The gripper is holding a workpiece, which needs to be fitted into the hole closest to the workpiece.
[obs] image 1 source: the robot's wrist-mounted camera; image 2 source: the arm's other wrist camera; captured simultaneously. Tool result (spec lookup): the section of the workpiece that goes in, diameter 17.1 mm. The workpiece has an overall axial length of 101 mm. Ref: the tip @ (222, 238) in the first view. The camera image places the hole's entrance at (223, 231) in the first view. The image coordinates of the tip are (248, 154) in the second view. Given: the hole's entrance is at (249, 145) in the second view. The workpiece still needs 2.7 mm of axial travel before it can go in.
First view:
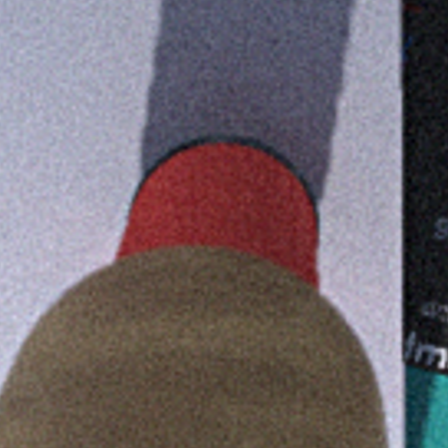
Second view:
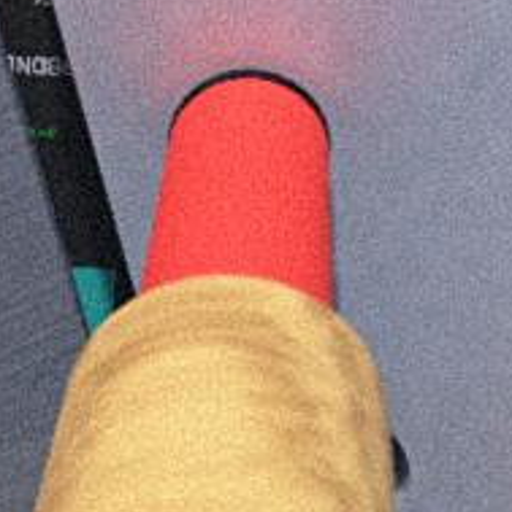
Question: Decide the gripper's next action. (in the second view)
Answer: It's lined up and straight, so push it straight in.
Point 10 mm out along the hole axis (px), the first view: (220, 257)
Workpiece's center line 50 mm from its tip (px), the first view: (196, 406)
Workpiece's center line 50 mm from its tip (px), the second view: (229, 379)
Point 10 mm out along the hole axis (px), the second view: (245, 180)
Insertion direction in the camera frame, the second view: [-0.03, -0.33, 0.94]
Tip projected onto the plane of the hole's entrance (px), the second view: (249, 145)
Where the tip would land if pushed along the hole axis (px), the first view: (223, 231)
